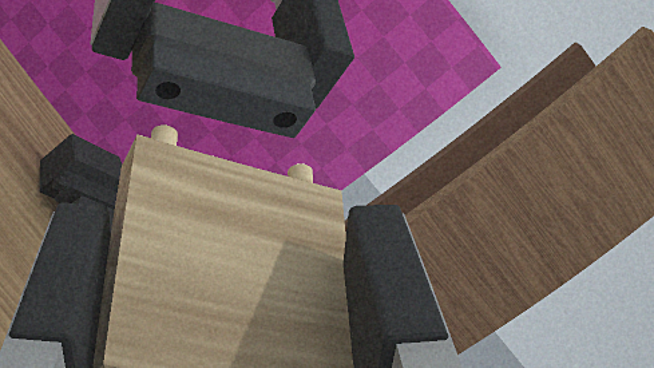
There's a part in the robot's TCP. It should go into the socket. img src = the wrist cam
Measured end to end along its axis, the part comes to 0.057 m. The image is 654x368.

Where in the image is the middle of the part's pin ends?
[234, 151]

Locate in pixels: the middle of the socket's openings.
[228, 106]

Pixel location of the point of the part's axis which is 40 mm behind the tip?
[228, 317]

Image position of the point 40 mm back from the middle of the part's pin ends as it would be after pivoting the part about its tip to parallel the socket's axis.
[250, 318]

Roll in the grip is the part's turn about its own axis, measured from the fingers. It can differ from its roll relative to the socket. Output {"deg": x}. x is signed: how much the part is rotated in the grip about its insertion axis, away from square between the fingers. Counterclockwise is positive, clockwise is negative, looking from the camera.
{"deg": -22}

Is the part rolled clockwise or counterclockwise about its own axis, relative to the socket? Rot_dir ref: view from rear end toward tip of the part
Counterclockwise

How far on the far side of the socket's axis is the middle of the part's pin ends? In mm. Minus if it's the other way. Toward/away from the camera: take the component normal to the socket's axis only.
-9

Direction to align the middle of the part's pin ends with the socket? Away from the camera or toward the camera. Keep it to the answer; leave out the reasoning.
Away
